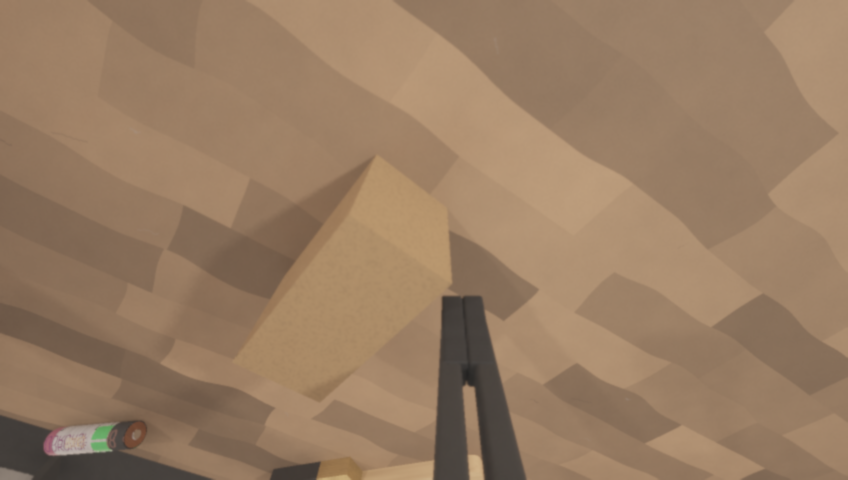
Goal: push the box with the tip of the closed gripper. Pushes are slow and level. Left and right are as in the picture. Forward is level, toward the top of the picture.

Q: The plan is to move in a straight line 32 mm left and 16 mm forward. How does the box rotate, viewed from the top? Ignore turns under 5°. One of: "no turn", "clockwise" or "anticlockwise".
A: anticlockwise

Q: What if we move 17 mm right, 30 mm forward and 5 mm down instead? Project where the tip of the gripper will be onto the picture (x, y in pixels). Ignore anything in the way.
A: (511, 236)

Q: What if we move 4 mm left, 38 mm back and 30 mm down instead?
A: (445, 321)

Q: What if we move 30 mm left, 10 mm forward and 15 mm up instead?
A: (380, 313)

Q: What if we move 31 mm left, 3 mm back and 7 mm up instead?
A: (381, 323)
